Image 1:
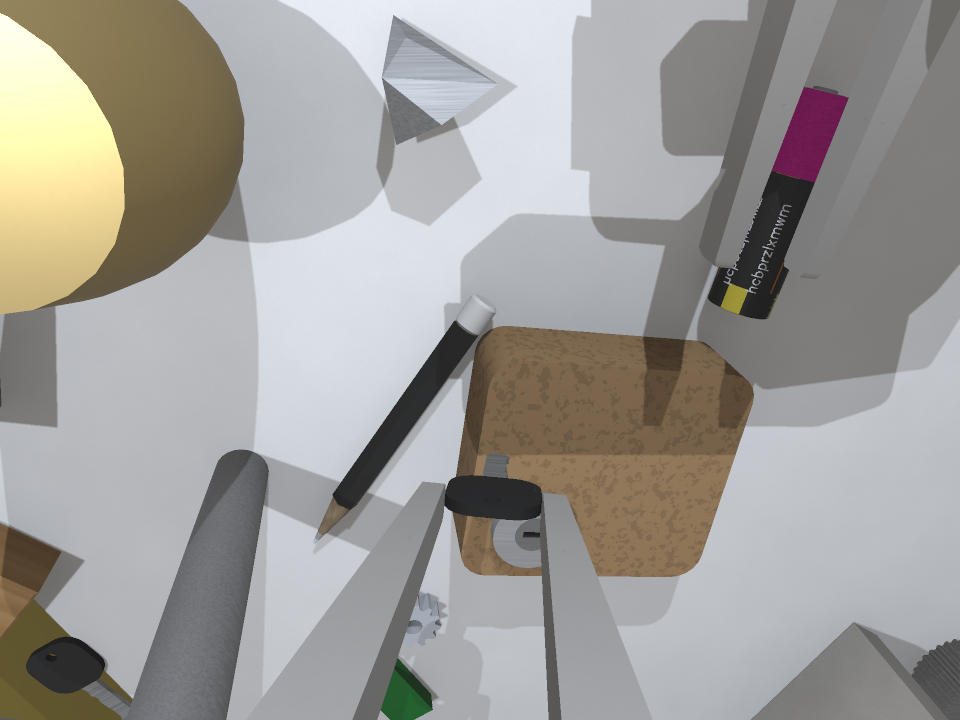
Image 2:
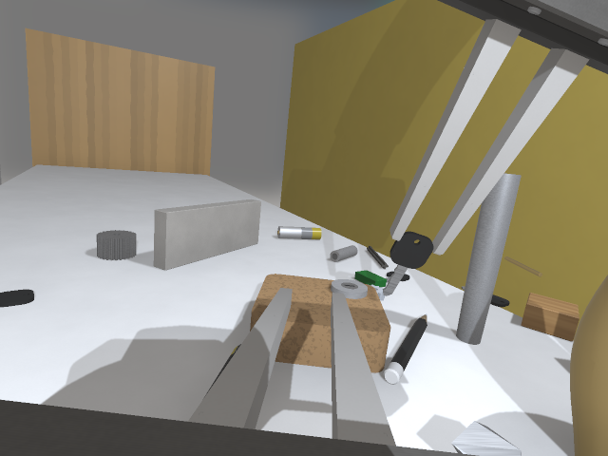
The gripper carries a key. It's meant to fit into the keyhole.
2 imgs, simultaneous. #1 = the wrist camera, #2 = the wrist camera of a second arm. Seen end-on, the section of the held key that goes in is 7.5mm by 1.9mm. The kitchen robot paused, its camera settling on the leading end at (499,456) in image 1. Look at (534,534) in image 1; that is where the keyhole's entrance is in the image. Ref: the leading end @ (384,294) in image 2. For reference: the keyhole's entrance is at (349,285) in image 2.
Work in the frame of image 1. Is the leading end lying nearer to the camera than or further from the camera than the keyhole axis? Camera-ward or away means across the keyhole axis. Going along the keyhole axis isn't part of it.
Nearer

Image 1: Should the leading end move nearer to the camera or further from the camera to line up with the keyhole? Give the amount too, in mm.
Further, 41.2 mm

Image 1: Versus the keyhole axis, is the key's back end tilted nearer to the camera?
Yes

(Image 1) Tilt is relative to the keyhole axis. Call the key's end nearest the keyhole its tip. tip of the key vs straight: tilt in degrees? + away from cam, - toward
+21°

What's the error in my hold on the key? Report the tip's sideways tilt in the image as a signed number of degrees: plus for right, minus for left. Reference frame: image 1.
6°

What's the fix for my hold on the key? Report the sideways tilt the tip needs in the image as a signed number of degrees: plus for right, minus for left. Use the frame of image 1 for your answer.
-6°

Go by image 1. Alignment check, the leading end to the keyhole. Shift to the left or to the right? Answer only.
Right

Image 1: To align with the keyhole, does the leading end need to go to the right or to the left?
Right
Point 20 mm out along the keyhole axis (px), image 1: (548,575)
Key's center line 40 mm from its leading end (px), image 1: (493,499)
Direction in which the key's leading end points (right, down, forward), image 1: [0.07, -0.13, 0.99]
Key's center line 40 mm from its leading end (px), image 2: (412,247)
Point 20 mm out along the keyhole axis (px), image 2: (352,261)
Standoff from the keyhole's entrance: 9.9 mm
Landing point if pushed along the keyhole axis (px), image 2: (382,308)
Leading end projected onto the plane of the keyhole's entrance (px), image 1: (493,439)
